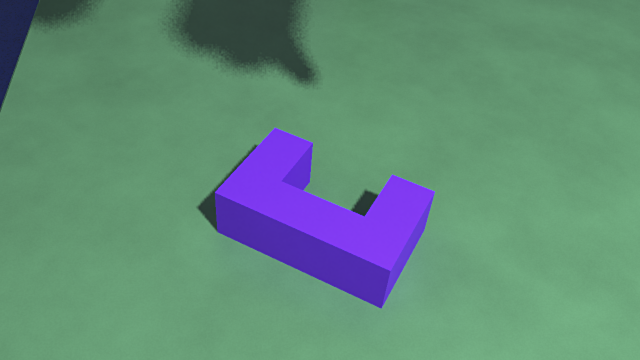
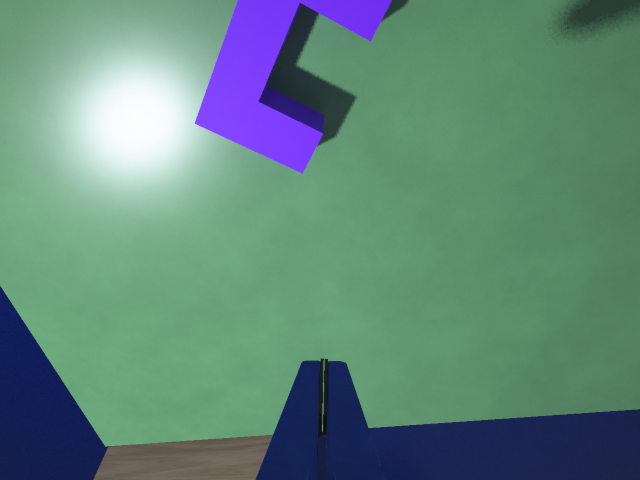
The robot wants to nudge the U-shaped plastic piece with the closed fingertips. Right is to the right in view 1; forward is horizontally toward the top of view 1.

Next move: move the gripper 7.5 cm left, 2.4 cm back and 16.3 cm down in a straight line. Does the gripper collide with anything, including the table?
Yes
